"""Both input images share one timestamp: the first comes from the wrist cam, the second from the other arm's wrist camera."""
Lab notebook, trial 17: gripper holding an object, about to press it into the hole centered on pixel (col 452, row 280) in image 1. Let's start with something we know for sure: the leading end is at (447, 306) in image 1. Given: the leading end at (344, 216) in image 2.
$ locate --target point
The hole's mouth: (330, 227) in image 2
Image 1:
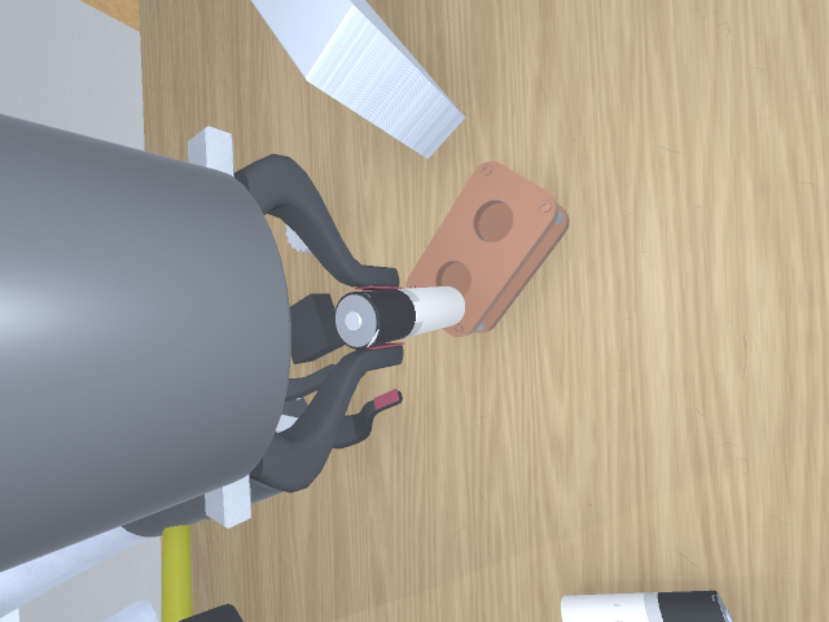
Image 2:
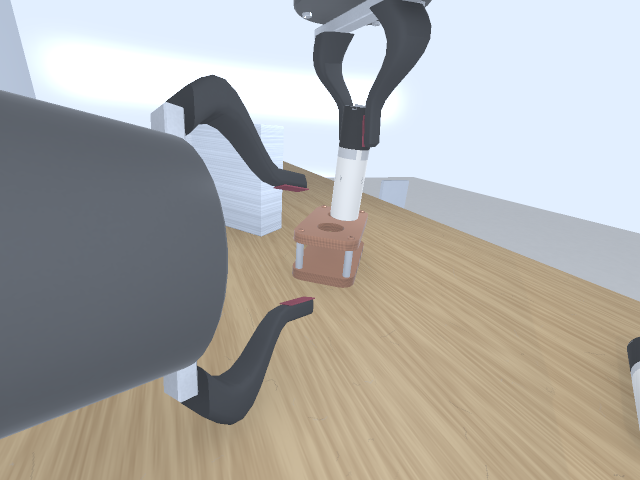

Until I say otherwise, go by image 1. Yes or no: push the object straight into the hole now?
No. Tilt the object's tail end 4° up in the image, pivoting on its leading end. Move the object 12.2 mm up in the image and 3.4 mm away from the camera. Then guide it straight in.
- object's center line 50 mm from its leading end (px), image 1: (383, 316)
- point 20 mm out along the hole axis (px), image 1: (433, 278)
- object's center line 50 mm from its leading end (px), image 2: (355, 135)
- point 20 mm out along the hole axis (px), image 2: (333, 199)
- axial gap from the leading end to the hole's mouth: 11.6 mm
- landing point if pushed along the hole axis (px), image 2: (342, 232)
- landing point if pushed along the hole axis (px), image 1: (458, 306)

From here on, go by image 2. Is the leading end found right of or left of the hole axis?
right

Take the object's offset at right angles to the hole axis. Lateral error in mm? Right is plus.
8.2 mm
